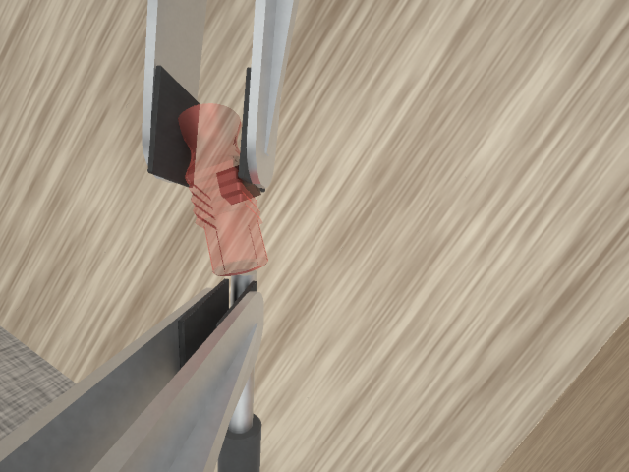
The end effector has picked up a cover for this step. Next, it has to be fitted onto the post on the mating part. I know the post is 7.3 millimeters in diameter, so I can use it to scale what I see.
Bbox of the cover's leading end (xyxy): [213, 257, 268, 276]
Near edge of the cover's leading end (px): (237, 260)
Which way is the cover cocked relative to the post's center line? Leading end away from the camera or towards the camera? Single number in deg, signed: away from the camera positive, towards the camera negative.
-29.4
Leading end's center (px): (241, 267)
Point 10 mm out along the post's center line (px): (245, 237)
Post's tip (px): (244, 272)
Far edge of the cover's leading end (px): (244, 273)
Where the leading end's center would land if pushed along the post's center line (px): (241, 288)
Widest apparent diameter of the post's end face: 26 px
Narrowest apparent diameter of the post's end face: 7 px
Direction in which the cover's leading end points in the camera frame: [0.28, 0.91, -0.30]
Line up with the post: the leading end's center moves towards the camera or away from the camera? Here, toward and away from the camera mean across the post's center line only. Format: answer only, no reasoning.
Away
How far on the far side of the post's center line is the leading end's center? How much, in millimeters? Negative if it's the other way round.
-15
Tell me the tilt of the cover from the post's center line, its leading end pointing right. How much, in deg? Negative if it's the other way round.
13.5
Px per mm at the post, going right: 3.6
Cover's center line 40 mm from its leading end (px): (210, 129)
